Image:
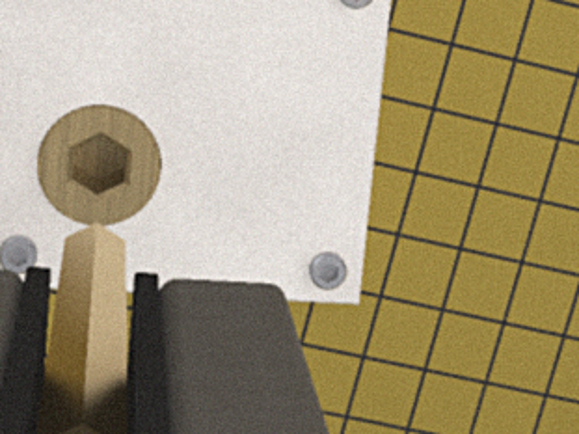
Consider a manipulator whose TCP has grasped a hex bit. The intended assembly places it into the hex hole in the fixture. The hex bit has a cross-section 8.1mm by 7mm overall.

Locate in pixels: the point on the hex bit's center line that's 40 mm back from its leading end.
(84, 400)
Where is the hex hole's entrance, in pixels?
(99, 167)
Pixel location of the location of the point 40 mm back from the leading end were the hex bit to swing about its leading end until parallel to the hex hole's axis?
(84, 400)
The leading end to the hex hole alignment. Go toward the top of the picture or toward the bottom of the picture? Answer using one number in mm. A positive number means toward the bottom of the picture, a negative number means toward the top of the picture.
0
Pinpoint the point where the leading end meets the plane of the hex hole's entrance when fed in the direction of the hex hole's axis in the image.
(100, 165)
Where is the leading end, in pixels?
(94, 254)
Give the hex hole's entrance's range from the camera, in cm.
19.7 cm
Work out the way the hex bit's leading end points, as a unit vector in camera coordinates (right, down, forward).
[-0.10, -0.18, 0.98]
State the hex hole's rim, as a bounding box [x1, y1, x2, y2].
[72, 139, 126, 194]
